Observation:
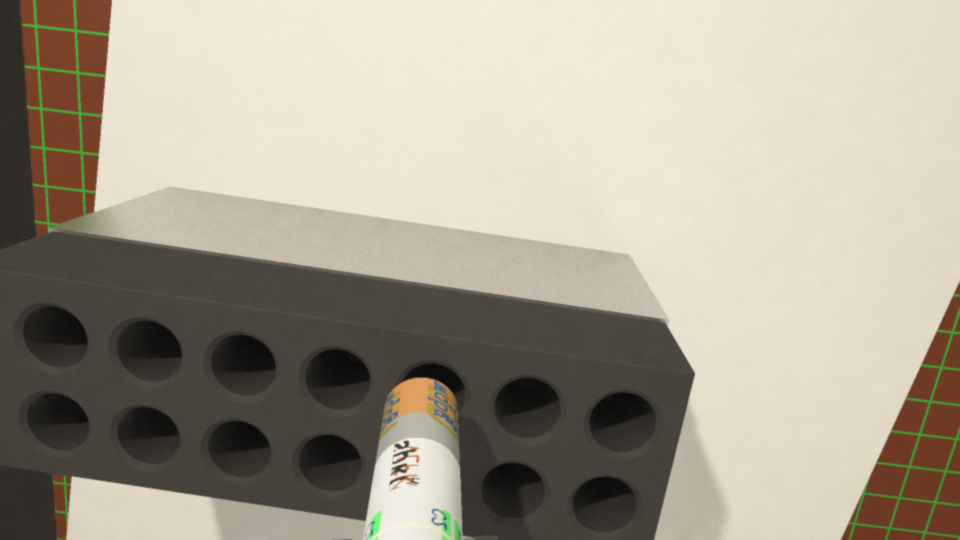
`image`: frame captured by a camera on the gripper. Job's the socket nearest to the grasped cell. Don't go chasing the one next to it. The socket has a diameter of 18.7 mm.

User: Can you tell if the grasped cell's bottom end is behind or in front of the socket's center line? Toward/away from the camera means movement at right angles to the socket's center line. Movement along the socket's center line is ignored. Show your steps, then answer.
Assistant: Tip at [421, 409], socket at [431, 396]
Gap along the axis ≈ 18.3 mm
Pushed straight in, it lands at [429, 379]
Its miss has a component of 16.3 px toward the viewer
Scale that way ≈ 3.27 px/mm
Offset = 16.3 / 3.27 = 5.0 mm
Answer: in front

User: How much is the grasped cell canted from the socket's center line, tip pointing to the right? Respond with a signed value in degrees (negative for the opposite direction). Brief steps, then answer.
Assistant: Tip at [421, 409]
30 mm back along its center line: [416, 479]
If it were straight, that would be at [403, 476]
The difference has a component of 14.3 px to the right
At about 4.74 px/mm, that's 14.3 / 4.74 = 3.0 mm
Its rear end leans asin(3.0 / 30) = 6° that way, so its tip points to the left
Answer: -6
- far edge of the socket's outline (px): [424, 425]
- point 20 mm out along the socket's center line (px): [422, 432]
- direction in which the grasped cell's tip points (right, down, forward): [-0.05, -0.30, 0.95]
